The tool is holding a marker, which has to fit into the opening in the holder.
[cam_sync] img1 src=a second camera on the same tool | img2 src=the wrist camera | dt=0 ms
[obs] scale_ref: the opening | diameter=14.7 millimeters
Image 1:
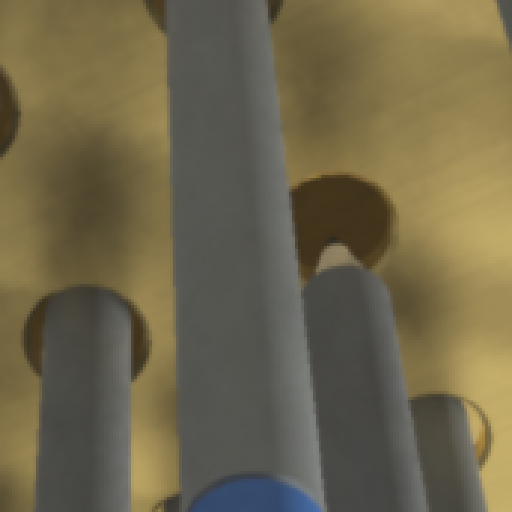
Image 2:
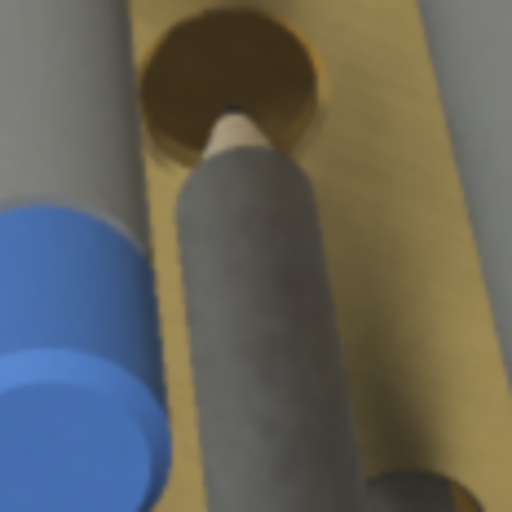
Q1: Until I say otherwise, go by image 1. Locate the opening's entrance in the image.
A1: (332, 233)
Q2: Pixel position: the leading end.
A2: (333, 240)
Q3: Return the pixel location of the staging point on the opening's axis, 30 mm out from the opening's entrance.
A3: (351, 366)
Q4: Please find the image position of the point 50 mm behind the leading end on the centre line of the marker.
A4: (367, 477)
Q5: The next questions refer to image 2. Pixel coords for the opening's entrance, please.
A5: (229, 100)
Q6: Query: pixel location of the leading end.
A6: (231, 109)
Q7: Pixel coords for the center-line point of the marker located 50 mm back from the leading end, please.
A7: (281, 462)
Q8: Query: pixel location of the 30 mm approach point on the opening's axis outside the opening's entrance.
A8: (257, 297)
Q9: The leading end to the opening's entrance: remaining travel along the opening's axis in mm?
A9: 1.6 mm
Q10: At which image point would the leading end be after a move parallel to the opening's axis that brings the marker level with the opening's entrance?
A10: (229, 99)
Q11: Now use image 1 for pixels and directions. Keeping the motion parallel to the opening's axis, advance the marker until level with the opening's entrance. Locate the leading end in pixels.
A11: (332, 233)
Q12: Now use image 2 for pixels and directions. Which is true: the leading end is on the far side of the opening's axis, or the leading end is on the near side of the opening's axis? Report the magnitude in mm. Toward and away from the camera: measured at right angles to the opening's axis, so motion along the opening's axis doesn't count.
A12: 0.0 mm
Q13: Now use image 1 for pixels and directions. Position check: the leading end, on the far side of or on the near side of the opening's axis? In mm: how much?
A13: 0.0 mm
